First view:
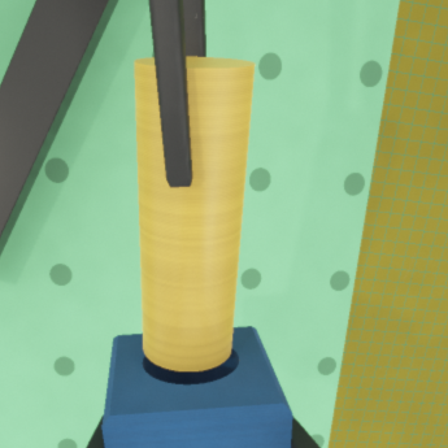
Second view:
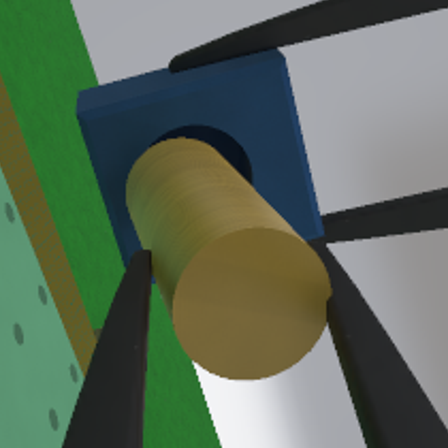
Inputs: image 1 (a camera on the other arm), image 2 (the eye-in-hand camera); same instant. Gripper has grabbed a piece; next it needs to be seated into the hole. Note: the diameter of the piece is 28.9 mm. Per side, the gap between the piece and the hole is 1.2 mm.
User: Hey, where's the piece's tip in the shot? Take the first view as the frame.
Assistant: [187, 346]
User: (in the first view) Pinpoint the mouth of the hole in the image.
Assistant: [190, 359]
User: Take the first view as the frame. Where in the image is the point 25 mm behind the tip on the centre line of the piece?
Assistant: [189, 275]
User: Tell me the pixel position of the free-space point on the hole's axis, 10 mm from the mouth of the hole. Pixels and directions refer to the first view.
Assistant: [189, 331]
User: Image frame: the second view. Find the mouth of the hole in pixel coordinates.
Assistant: [194, 181]
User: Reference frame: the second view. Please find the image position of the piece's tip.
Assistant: [180, 191]
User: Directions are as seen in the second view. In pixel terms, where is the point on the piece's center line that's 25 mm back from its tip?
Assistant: [197, 218]
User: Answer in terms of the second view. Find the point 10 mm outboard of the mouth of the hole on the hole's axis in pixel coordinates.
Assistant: [198, 194]
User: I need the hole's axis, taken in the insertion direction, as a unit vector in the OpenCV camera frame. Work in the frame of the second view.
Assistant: [-0.14, -0.33, 0.93]
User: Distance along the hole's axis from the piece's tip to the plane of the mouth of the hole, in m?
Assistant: 0.0027 m
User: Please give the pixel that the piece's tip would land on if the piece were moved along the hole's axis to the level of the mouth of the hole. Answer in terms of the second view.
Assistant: [179, 188]
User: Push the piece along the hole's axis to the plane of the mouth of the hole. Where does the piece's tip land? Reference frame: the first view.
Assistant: [187, 353]
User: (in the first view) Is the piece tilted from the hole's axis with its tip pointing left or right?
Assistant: left
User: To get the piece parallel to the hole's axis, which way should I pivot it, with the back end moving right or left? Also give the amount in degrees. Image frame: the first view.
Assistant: 4° left
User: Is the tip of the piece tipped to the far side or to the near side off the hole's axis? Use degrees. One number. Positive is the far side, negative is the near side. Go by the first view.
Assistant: +5
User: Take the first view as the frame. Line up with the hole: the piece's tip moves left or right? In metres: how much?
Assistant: 0.0009 m right
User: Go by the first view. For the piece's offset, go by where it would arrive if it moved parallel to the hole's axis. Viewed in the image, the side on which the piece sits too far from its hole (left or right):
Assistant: Left
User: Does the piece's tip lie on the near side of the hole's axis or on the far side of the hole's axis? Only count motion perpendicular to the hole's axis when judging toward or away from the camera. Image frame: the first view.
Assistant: far side
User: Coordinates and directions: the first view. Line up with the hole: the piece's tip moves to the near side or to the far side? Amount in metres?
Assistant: 0.0043 m to the near side
